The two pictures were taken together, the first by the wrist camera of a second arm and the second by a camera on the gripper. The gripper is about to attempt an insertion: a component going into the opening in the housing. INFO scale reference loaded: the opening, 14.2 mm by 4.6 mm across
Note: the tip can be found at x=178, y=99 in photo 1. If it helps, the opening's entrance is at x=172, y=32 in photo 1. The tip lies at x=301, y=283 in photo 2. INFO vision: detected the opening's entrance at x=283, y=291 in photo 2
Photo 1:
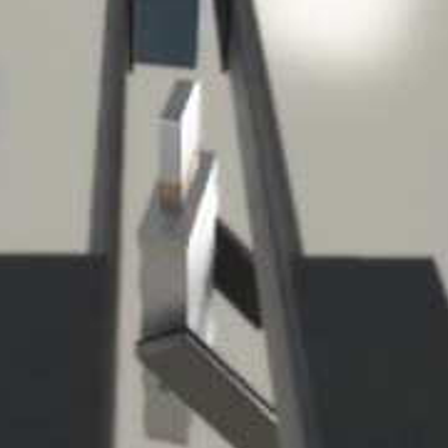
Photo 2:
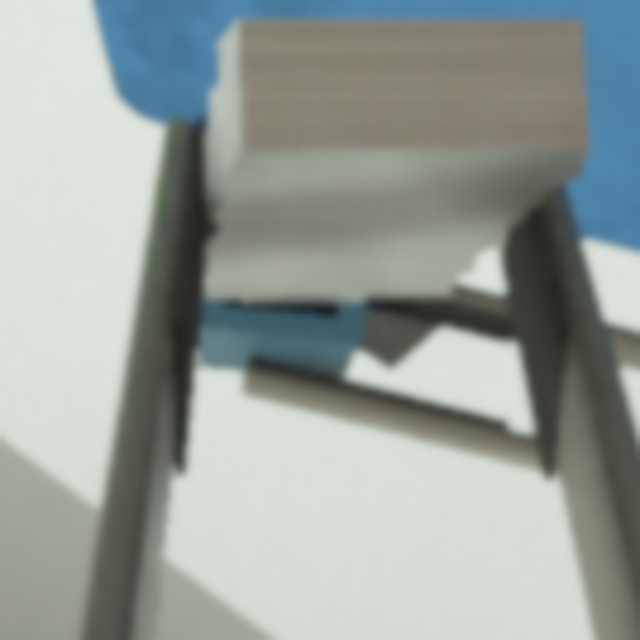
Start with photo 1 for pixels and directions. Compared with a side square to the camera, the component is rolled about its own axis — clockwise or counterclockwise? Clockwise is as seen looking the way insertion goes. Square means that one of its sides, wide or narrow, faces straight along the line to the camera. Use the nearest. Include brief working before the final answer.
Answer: Across its tip, its midline runs from x=168, y=98 to x=189, y=101
Square to the camera, that would run from x=168, y=99 to x=189, y=99
So it's rolled about 14° counterclockwise
Final answer: counterclockwise
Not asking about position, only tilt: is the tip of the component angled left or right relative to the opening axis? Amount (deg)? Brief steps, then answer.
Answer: Tip at x=178, y=99
50 mm back along its center line: x=179, y=288
If it were straight, that would be at x=173, y=277
The difference has a component of 6.5 px right
At about 4.61 px/mm, that's 6.5 / 4.61 = 1.4 mm
Its tail end leans asin(1.4 / 50) = 2° that way, so its tip points left
Final answer: 2 degrees left
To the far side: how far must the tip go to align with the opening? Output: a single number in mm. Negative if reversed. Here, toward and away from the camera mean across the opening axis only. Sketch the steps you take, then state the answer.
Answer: Tip at x=178, y=99, opening at x=172, y=32
Gap along the axis ≈ 14.3 mm
Pushed straight in, it lands at x=180, y=39
Its miss has a component of 6.1 px to the near side
Scale that way ≈ 3.2 px/mm
Offset = 6.1 / 3.2 = 1.9 mm
Final answer: +1.9
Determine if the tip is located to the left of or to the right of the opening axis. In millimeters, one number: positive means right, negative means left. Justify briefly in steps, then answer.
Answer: Tip at x=178, y=99, opening at x=172, y=32
Gap along the axis ≈ 14.3 mm
Pushed straight in, it lands at x=180, y=39
Its miss has a component of 8.6 px right
Scale that way ≈ 5.43 px/mm
Offset = 8.6 / 5.43 = 1.6 mm
Final answer: +1.6
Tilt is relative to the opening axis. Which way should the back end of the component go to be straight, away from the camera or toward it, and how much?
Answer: Away from the camera, 3 degrees.
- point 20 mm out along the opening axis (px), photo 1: x=170, y=115
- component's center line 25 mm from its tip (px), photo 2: x=324, y=243
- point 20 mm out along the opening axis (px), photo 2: x=290, y=256
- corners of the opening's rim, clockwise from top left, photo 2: x=229, y=268, x=342, y=279, x=338, y=315, x=225, y=304
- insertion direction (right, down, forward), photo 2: [-0.05, 0.22, 0.97]
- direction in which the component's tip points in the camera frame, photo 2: [-0.10, 0.18, 0.98]
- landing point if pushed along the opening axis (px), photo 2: x=296, y=307
